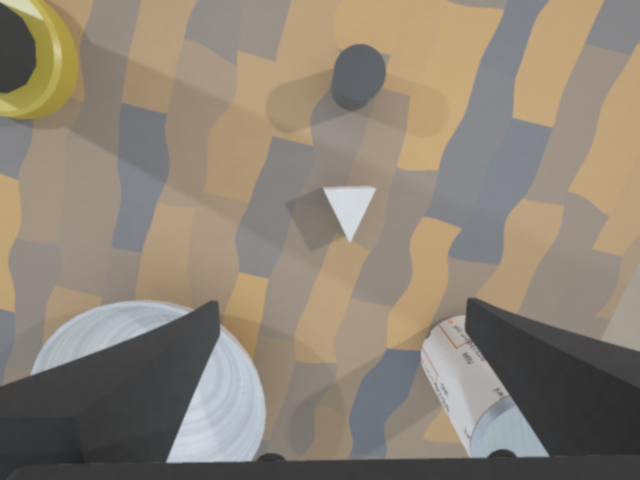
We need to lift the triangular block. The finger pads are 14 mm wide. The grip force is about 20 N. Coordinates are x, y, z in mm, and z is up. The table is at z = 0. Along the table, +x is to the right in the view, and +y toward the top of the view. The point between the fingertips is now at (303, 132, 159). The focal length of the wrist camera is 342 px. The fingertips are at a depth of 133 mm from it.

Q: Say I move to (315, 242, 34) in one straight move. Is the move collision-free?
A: Yes

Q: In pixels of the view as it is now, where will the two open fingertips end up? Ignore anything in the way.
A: (276, 85) and (419, 84)

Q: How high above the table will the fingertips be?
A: 34 mm

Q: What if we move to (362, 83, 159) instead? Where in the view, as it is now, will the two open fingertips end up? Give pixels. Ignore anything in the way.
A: (367, 425) and (593, 421)

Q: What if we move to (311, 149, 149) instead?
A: (244, 267) and (479, 265)
